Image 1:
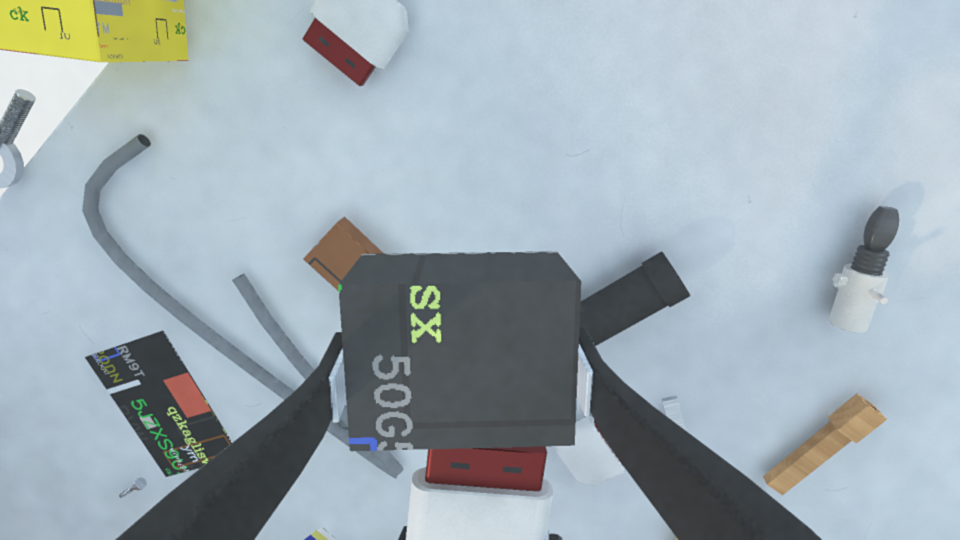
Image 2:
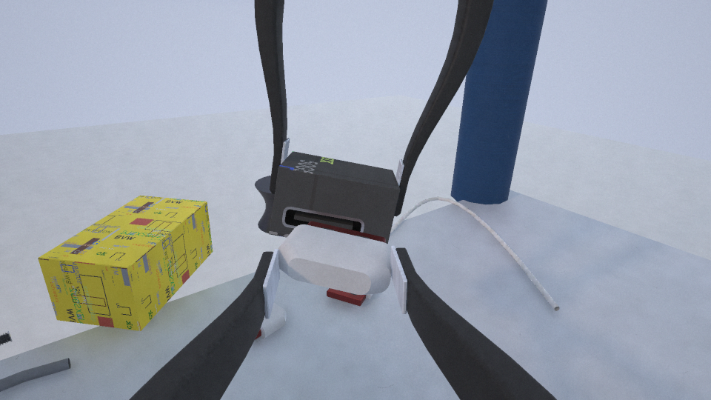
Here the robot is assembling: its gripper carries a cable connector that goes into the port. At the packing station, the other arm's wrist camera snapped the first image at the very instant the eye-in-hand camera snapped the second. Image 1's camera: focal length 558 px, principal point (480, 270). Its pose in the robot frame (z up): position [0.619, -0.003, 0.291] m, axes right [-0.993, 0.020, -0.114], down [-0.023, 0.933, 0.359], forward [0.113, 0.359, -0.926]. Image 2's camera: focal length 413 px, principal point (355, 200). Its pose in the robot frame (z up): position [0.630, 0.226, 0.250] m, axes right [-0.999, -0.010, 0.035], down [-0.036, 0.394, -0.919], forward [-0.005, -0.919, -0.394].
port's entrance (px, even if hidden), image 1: (449, 406)
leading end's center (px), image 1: (488, 442)
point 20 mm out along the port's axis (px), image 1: (450, 477)
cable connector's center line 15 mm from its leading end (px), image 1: (481, 494)
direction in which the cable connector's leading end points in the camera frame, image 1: [0.11, -0.97, -0.23]
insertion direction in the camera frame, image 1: [-0.01, -0.97, -0.24]
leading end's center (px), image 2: (346, 235)
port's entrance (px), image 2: (323, 223)
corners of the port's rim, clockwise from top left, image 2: (286, 208), (362, 222), (359, 237), (284, 224)
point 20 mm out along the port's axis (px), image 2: (318, 241)
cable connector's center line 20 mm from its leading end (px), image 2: (337, 256)
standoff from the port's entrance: 10 mm
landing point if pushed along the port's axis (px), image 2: (346, 226)
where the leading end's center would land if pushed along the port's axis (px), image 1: (488, 405)
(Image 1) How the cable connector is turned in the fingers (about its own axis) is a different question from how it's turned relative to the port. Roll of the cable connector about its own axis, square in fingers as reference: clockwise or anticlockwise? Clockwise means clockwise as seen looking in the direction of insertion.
clockwise
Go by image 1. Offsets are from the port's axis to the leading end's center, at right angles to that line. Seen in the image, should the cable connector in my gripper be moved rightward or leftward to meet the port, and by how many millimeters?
Leftward, 10 mm
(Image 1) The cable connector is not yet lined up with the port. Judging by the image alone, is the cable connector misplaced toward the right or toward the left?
Toward the right
